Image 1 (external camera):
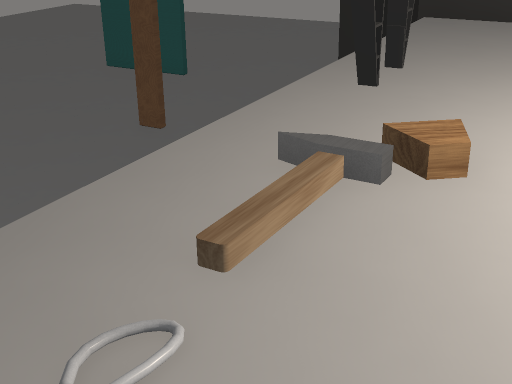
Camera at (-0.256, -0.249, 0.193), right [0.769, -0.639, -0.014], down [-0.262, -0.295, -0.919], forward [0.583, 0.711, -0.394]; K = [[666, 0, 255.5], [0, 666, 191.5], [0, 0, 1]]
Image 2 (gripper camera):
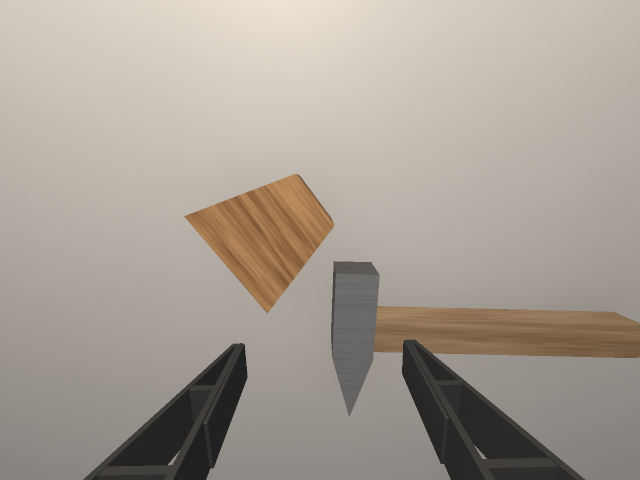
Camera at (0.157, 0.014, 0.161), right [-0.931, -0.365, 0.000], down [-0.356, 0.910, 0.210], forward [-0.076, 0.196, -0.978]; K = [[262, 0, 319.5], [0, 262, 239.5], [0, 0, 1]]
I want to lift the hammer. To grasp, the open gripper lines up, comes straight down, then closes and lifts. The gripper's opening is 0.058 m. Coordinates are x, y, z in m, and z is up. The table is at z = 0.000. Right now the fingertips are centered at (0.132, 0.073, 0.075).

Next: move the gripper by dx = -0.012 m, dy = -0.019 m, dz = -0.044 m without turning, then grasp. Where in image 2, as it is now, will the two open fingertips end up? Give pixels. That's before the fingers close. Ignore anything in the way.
(302, 282) and (412, 280)

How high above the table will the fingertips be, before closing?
0.031 m

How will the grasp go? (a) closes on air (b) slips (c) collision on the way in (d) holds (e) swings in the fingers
a

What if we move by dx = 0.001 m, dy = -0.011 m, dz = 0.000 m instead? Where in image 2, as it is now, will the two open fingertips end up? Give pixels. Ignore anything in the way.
(252, 334) and (412, 331)

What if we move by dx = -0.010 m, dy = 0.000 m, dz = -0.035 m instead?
(284, 321) and (399, 318)
